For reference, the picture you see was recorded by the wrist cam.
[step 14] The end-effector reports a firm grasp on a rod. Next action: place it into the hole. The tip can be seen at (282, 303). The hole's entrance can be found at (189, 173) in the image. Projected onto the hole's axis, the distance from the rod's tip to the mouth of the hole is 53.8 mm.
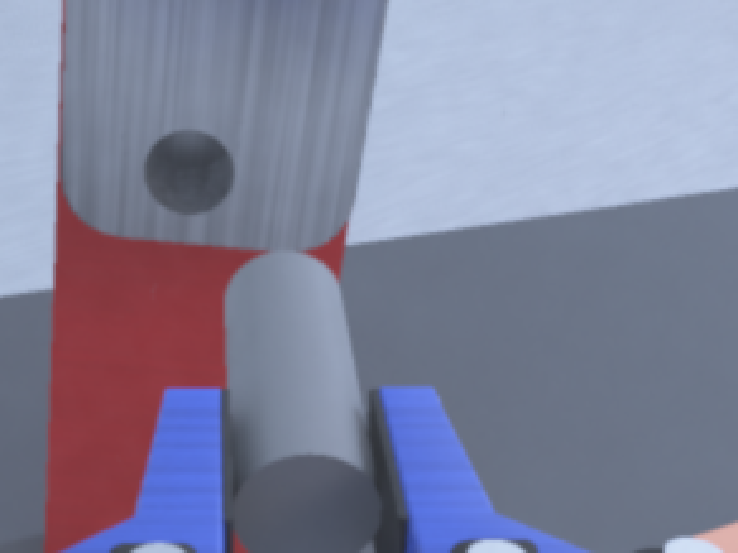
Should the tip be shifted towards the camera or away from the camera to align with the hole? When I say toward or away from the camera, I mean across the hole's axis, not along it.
Away
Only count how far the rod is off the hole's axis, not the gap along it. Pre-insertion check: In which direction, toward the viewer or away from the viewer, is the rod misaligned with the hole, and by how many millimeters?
Toward the viewer, 7 mm
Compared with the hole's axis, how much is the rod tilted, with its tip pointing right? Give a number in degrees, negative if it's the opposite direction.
-1
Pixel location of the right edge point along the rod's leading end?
(340, 302)
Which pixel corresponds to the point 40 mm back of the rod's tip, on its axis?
(306, 511)
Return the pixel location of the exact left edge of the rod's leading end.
(224, 303)
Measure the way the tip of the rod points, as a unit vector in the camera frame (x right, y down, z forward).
[-0.03, -0.53, 0.85]
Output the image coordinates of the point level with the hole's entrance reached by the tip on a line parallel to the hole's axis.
(271, 131)
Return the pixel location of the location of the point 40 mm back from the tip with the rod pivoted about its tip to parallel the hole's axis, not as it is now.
(297, 515)
